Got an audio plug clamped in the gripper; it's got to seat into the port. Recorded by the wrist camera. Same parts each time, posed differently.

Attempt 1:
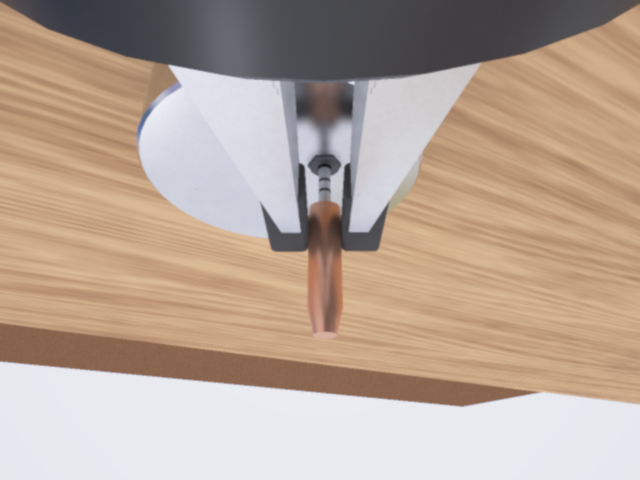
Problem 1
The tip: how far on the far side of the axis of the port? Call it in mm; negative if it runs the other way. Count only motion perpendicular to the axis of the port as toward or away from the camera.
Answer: 0
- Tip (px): (324, 169)
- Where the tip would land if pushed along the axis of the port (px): (324, 167)
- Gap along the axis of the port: 1 mm

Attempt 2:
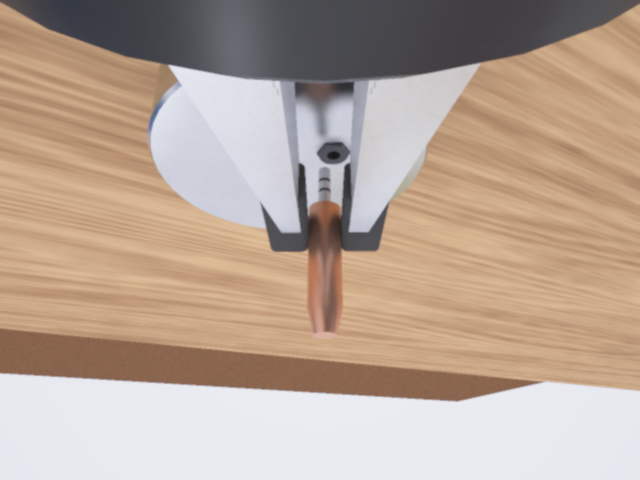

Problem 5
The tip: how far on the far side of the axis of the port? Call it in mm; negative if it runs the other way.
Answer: 0
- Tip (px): (324, 169)
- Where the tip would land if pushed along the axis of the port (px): (323, 155)
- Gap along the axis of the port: 5 mm

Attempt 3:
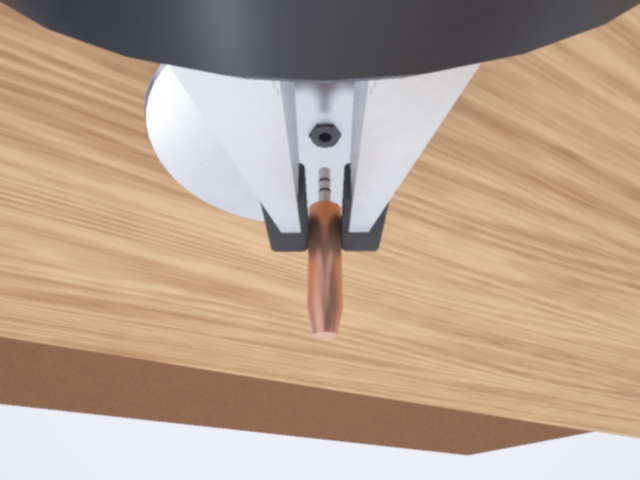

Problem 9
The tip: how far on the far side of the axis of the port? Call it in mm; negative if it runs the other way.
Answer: 2
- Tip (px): (324, 169)
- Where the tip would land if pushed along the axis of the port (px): (324, 141)
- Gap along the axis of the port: 11 mm

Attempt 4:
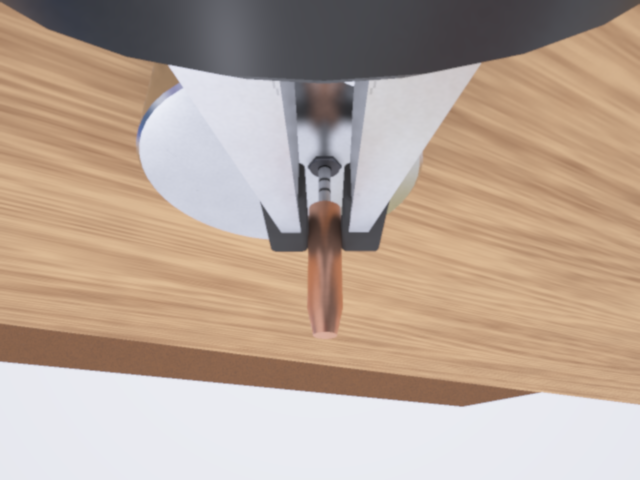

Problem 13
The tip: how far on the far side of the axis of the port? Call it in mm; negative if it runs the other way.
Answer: 0
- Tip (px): (324, 169)
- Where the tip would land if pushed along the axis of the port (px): (324, 168)
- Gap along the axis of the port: 0 mm

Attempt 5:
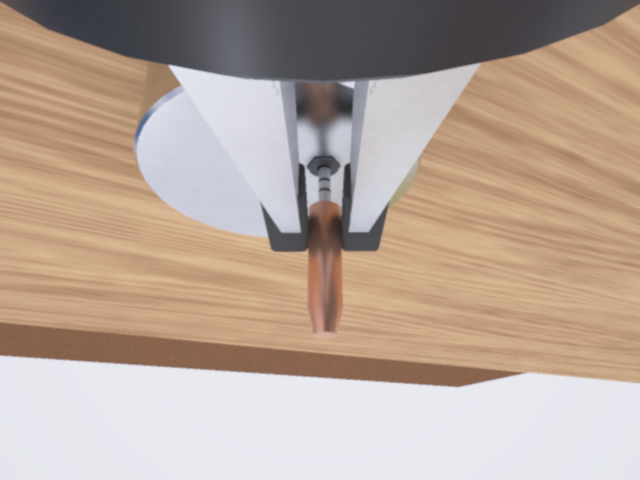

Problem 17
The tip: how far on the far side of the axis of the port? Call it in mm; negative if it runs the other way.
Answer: 0
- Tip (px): (324, 169)
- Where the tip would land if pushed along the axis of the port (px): (324, 168)
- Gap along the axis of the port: 0 mm

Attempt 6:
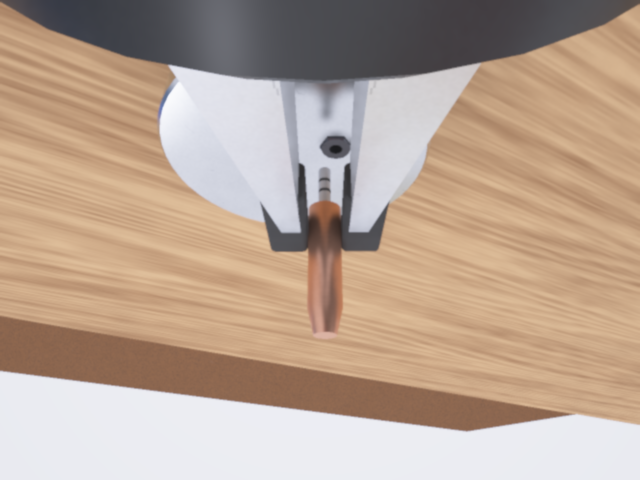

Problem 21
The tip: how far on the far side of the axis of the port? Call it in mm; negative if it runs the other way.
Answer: -2
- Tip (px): (324, 169)
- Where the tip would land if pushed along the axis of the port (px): (325, 145)
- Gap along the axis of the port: 9 mm

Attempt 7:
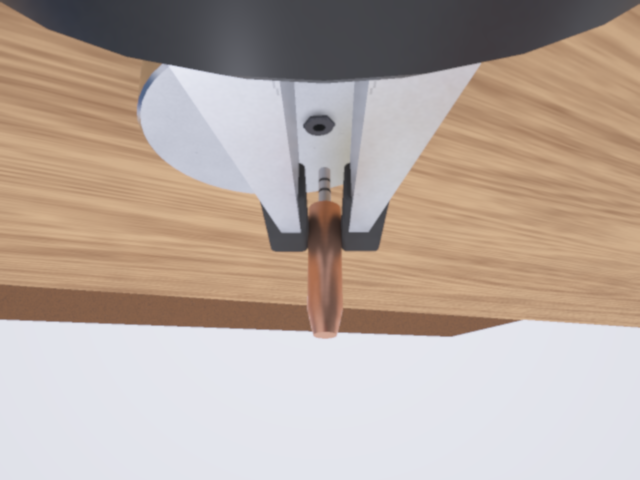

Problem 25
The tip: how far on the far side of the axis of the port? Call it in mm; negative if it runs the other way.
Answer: -2
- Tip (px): (324, 169)
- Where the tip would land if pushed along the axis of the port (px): (321, 124)
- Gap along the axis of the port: 16 mm

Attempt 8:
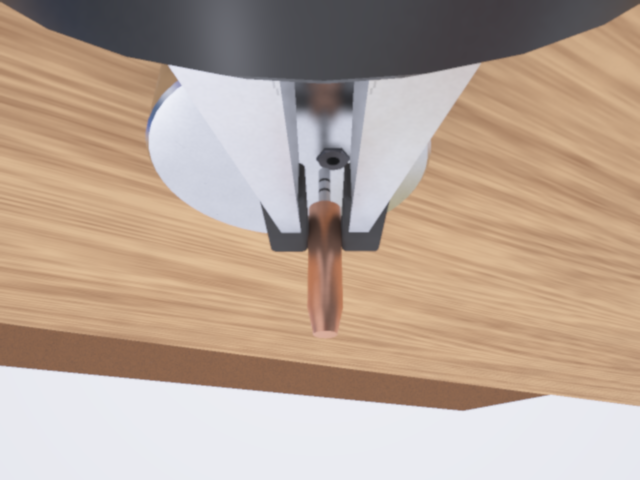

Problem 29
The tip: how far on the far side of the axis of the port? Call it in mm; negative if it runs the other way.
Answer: 1
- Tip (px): (324, 170)
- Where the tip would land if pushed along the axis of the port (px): (324, 163)
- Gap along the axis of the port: 3 mm
